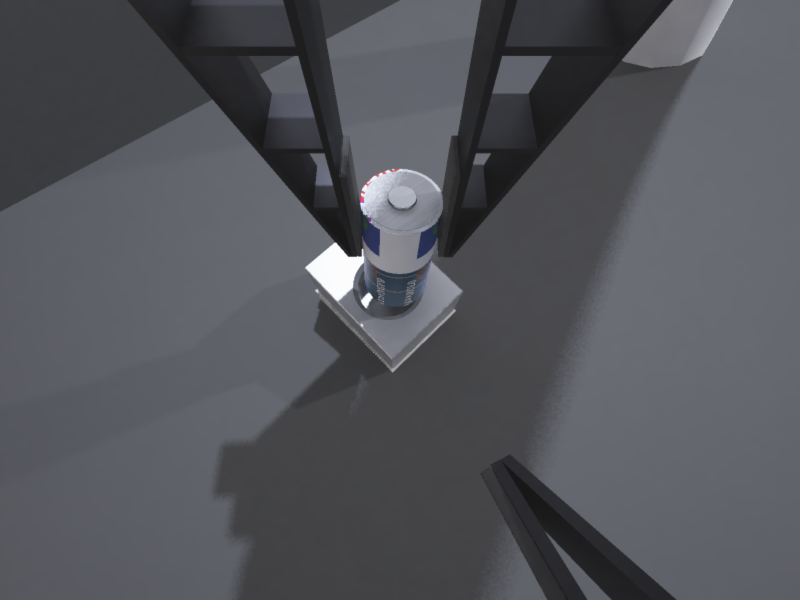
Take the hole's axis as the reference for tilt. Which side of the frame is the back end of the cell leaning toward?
Right
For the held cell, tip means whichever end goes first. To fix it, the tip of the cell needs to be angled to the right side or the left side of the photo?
It needs to be angled to the right side.
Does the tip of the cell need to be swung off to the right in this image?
Yes.
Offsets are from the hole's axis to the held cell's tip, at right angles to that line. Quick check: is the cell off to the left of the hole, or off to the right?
It's off to the right.
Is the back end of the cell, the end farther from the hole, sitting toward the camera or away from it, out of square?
Away from it
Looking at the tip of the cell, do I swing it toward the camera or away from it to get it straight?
Away
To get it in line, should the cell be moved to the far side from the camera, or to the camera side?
To the camera side, 1.7 mm.
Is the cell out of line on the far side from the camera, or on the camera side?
On the far side from the camera, 1.7 mm.
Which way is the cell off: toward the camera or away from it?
Away from the camera, 1.7 mm.
